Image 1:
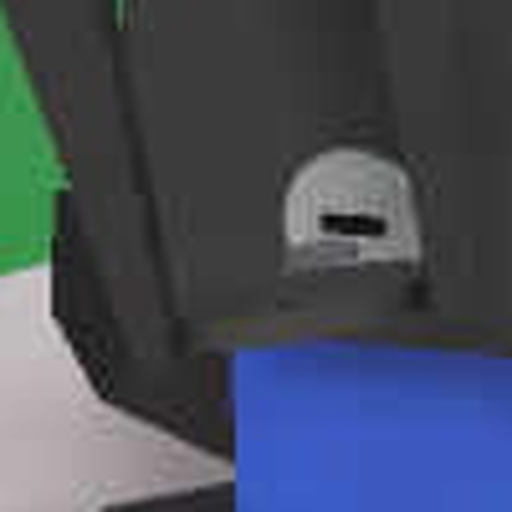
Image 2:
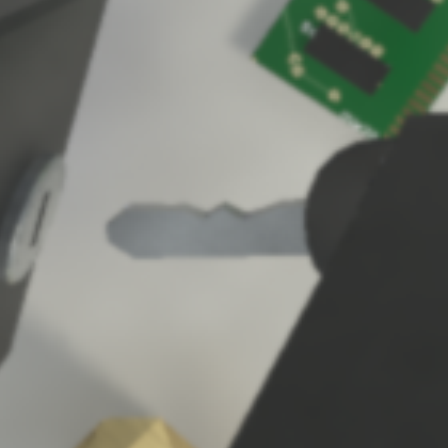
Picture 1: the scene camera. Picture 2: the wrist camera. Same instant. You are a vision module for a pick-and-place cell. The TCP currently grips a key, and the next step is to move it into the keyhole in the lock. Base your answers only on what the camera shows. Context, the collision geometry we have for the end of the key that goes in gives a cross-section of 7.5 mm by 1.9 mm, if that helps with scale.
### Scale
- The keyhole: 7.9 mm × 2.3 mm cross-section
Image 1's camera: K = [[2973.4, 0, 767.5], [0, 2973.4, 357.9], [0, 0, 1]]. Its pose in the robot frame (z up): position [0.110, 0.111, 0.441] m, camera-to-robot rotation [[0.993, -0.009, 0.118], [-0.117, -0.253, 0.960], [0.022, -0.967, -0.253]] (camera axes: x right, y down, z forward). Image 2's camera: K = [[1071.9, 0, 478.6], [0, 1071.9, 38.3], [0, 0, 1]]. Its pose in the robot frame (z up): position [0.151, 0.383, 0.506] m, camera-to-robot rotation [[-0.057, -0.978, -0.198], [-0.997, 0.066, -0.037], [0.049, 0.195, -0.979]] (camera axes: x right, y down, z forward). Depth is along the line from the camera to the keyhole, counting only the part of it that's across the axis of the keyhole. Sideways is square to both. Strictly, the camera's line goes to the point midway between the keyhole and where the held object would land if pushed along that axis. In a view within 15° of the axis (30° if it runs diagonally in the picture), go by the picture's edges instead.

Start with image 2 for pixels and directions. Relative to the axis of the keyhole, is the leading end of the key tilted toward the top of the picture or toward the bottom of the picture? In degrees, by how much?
16.4° down

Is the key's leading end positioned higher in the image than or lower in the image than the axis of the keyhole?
higher

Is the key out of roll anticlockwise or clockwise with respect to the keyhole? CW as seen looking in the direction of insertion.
anticlockwise

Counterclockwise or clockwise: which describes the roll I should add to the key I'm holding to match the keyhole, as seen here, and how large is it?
Clockwise, 10.7°.

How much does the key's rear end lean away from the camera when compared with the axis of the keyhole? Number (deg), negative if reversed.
-13.1

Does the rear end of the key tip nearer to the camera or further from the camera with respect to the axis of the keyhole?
nearer
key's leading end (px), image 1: (328, 247)
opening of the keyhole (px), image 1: (352, 225)
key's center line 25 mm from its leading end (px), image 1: (315, 282)
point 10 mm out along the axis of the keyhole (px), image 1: (316, 243)
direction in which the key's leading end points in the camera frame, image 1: [-0.09, -0.18, 0.98]
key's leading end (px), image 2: (109, 230)
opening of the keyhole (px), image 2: (39, 219)
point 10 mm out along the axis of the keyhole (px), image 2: (115, 241)
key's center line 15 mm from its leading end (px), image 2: (222, 228)
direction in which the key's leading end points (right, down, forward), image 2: [-1.00, 0.03, 0.03]
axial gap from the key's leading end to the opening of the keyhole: 8.7 mm
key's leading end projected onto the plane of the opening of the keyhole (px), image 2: (43, 211)
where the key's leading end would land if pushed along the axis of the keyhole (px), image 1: (360, 231)

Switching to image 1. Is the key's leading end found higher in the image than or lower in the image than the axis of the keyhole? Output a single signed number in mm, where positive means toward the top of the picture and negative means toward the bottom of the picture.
-1.0

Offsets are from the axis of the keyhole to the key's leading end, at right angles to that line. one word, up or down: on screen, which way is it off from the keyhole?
down

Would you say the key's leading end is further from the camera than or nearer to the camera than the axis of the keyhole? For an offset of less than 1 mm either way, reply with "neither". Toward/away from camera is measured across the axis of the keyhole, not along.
neither
